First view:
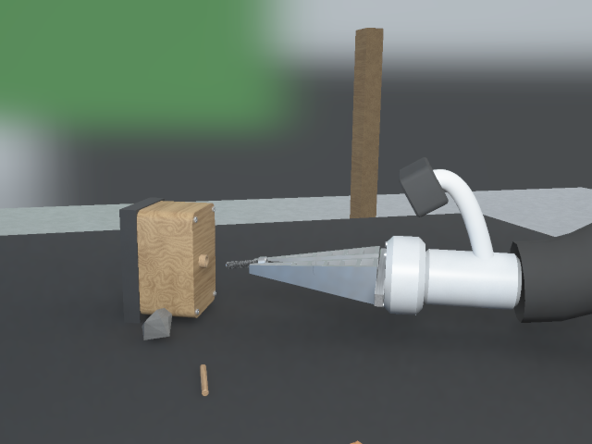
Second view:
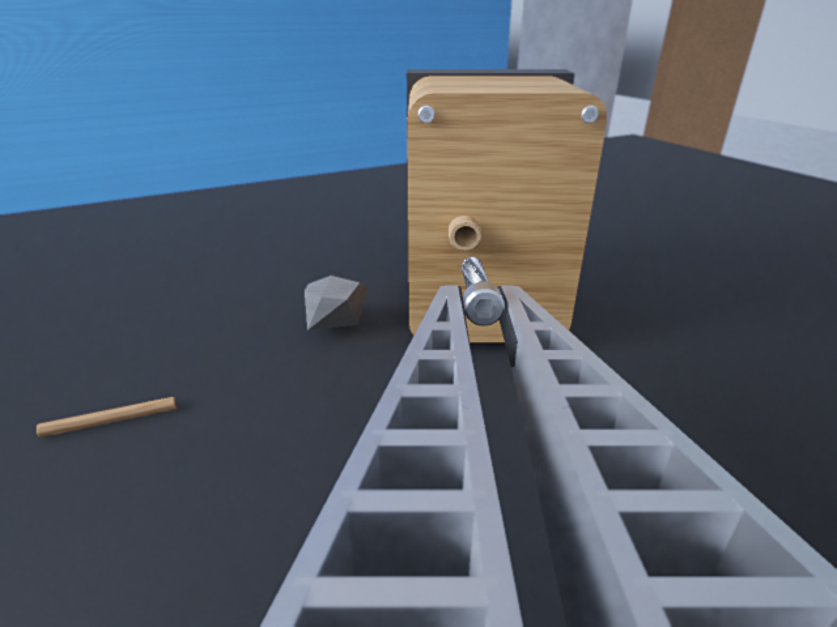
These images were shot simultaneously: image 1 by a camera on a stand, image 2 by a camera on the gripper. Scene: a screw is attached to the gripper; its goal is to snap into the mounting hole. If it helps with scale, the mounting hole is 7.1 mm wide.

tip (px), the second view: (471, 266)
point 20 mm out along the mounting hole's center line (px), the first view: (231, 262)
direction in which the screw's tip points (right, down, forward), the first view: [-0.98, 0.09, 0.17]
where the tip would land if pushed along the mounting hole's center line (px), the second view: (467, 244)
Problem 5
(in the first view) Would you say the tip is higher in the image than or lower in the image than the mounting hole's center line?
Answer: lower
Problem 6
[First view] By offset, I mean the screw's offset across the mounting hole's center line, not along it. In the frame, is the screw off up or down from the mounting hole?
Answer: down
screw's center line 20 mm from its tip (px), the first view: (251, 263)
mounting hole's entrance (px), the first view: (206, 261)
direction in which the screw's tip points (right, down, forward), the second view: [0.00, -0.38, 0.92]
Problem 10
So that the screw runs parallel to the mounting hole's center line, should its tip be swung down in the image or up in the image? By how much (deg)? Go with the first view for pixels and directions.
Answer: 8° up
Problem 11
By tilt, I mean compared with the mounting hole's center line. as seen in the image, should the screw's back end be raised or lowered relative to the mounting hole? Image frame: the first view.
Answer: it should be lowered.
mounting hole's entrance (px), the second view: (465, 236)
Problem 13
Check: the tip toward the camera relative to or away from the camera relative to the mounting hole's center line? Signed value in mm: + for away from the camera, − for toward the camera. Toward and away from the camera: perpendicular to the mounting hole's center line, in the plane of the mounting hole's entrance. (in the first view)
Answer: +1.4
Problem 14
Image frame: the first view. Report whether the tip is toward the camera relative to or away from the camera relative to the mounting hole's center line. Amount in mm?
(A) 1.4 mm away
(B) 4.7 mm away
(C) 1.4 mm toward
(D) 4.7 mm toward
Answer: A
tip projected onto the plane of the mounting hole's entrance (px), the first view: (207, 264)
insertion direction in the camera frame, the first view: [-0.99, -0.05, 0.14]
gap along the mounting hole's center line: 16.4 mm
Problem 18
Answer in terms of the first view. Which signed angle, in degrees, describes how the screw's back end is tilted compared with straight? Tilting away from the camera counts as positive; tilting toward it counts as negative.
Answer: -2°
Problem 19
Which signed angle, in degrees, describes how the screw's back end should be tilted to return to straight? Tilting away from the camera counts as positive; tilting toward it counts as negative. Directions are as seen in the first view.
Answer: +2°
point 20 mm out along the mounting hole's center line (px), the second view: (471, 263)
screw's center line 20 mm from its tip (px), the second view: (479, 290)
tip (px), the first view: (227, 265)
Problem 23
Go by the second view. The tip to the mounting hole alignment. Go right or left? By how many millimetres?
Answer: 0.0 mm
